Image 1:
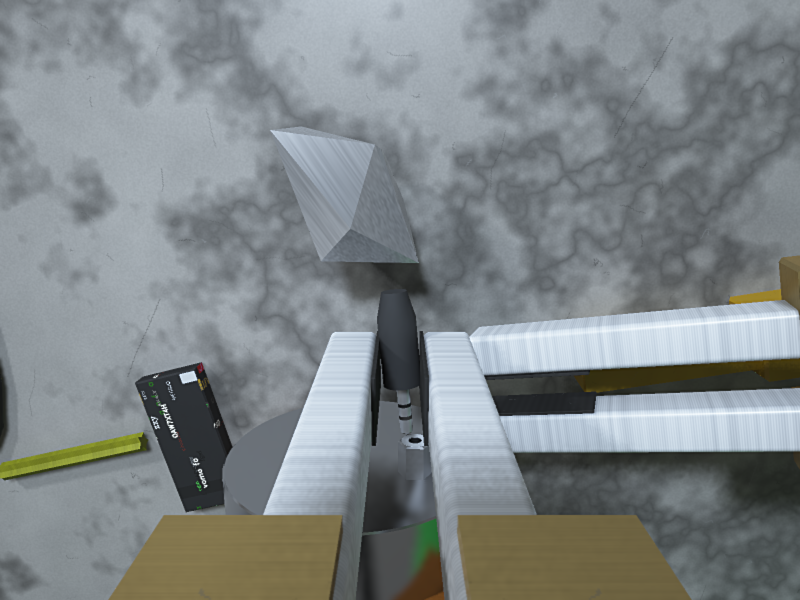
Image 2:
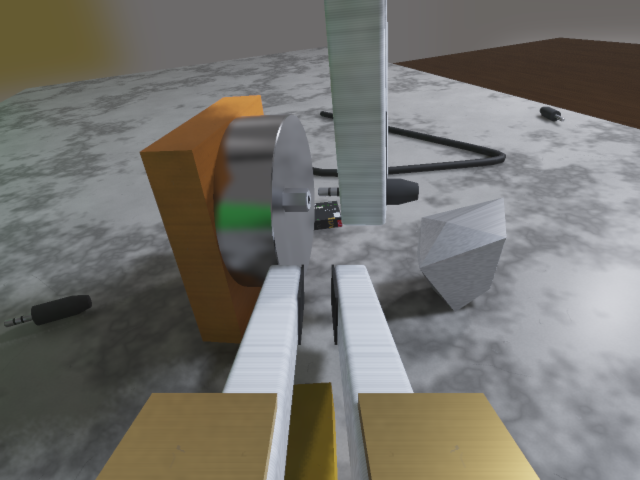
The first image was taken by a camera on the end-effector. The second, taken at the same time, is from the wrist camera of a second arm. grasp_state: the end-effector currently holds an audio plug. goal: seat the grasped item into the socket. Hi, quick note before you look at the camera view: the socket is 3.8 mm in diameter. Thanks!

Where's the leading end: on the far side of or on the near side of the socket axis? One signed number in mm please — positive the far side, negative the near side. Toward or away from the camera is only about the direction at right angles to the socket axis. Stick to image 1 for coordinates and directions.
-2.4
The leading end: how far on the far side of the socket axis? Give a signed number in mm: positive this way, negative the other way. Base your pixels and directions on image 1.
-2.4
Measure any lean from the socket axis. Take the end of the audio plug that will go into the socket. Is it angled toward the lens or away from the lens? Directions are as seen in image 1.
Toward the lens
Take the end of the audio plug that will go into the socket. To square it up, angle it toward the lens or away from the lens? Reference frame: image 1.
Away from the lens
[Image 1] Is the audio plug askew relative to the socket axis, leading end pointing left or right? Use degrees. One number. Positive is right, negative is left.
5
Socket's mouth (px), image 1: [415, 440]
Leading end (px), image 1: [407, 432]
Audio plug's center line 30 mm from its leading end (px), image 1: [397, 326]
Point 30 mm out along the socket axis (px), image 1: [415, 338]
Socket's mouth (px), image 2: [308, 199]
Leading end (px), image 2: [318, 191]
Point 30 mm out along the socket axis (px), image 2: [384, 199]
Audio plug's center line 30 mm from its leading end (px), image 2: [393, 191]
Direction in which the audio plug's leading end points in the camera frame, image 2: [-1.00, -0.01, 0.09]
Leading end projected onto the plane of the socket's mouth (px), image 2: [309, 192]
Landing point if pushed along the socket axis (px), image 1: [407, 444]
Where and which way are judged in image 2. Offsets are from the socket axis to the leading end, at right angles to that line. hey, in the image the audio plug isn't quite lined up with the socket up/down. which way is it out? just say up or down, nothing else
up
